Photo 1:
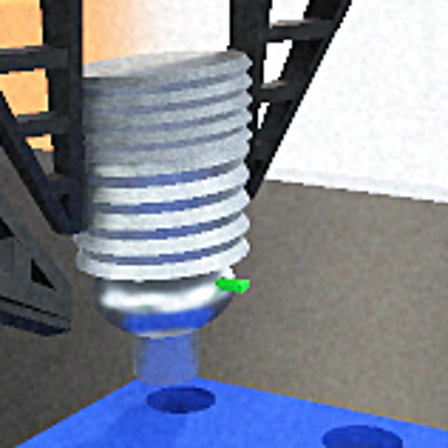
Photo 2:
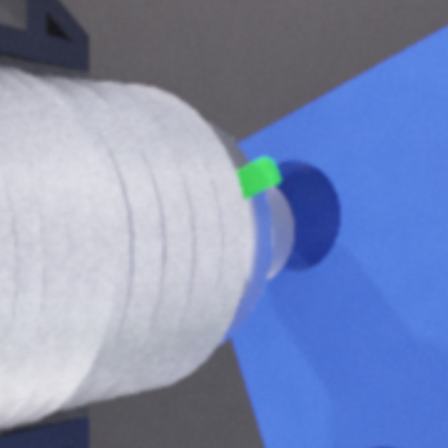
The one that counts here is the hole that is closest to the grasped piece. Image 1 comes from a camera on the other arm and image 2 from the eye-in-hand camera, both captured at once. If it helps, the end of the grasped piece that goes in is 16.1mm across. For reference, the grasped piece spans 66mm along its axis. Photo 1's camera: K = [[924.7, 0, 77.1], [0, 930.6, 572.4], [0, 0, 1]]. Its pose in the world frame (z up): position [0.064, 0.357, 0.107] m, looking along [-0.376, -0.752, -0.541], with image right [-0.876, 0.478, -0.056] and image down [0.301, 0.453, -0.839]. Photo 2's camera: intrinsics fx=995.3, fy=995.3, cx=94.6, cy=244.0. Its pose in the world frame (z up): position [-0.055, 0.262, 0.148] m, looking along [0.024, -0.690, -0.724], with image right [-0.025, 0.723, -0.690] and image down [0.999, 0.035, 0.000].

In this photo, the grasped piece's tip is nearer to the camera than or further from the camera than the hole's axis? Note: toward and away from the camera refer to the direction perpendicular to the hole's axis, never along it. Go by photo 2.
further
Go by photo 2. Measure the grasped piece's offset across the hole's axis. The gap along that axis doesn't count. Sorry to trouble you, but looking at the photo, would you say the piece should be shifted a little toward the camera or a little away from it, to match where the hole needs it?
toward
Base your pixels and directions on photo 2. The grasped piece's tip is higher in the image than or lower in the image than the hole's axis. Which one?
lower
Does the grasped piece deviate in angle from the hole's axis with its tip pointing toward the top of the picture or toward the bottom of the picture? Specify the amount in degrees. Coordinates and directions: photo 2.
up, 3°
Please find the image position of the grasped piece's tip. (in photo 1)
(166, 372)
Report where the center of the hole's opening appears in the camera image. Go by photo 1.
(180, 399)
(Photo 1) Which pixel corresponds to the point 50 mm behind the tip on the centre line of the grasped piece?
(156, 149)
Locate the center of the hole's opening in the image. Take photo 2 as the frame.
(290, 216)
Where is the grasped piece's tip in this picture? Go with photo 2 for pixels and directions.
(250, 229)
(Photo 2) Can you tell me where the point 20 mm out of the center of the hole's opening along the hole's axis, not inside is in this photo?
(211, 213)
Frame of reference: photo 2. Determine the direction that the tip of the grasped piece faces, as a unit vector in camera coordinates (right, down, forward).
[0.69, -0.05, 0.72]
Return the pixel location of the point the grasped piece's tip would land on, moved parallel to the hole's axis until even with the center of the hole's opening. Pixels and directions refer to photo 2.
(274, 230)
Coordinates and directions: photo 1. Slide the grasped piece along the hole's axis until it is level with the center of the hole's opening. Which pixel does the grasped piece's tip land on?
(167, 397)
